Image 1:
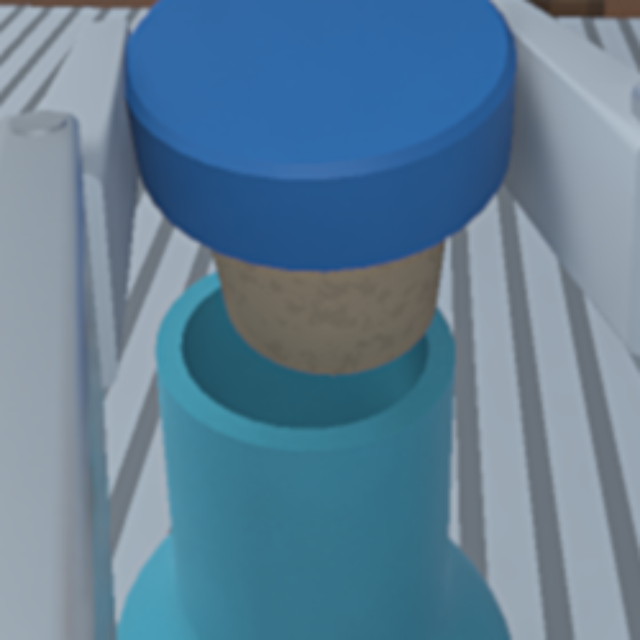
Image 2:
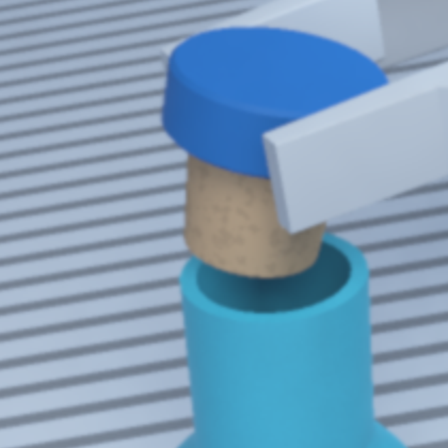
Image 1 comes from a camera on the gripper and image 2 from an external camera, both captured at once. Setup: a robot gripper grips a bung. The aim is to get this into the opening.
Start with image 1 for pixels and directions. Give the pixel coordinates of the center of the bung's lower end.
[329, 285]
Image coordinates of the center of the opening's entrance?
[303, 338]
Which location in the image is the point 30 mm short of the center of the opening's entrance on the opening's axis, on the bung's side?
[297, 127]
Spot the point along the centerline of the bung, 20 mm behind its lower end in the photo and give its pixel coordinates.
[321, 167]
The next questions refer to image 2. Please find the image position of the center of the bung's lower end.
[250, 243]
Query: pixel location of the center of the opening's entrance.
[273, 272]
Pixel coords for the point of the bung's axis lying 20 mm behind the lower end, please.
[265, 153]
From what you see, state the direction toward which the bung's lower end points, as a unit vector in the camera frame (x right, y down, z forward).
[-0.07, 0.85, 0.53]
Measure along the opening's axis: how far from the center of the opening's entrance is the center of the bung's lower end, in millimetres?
5.8 mm
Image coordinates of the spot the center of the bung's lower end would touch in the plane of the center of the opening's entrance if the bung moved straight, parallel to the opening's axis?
[252, 268]
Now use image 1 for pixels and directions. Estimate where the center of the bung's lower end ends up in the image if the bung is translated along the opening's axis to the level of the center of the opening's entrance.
[330, 322]
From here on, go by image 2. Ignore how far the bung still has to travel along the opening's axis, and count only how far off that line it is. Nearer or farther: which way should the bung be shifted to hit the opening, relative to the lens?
Nearer
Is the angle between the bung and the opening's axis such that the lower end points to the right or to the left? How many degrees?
12° left
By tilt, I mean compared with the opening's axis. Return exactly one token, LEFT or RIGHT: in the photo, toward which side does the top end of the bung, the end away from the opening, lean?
RIGHT
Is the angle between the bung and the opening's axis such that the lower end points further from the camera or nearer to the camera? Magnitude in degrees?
1° nearer
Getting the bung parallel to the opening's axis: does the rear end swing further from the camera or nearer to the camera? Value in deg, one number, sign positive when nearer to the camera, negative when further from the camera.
1
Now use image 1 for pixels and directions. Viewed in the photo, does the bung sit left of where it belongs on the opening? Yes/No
No
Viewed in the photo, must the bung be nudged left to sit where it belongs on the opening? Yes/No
Yes
